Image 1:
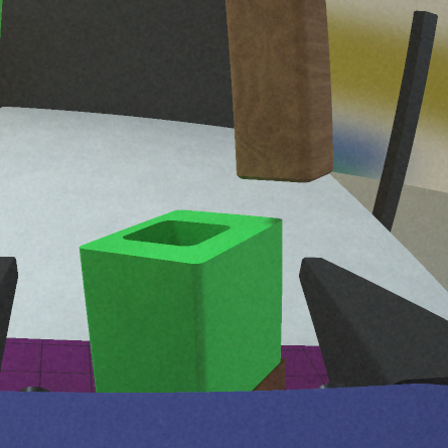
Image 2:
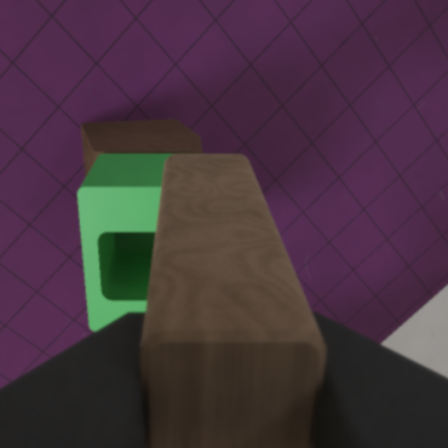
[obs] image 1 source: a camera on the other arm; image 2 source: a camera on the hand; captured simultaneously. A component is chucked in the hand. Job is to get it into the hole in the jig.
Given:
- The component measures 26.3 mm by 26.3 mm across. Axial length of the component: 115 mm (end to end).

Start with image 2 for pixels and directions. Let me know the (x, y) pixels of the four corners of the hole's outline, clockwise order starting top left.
(96, 231), (172, 231), (173, 300), (101, 300)
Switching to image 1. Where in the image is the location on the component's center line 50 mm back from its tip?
(278, 22)
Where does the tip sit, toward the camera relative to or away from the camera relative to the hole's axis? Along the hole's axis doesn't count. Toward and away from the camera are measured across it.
Away
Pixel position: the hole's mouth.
(177, 232)
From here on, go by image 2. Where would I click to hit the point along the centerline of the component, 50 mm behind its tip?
(212, 253)
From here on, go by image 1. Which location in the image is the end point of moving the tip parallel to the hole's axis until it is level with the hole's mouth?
(286, 218)
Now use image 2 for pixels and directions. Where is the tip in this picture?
(206, 195)
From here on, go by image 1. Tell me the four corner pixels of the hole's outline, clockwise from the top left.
(117, 238), (166, 219), (235, 226), (191, 247)
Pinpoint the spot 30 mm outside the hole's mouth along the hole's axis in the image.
(171, 135)
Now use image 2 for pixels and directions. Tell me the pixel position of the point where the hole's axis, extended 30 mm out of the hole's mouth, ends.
(129, 303)
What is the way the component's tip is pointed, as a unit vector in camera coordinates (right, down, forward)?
[0.00, -0.50, 0.87]
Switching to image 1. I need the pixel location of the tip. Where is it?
(286, 175)
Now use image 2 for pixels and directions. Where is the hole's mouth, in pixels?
(136, 267)
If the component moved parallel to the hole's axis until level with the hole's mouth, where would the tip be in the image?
(204, 184)
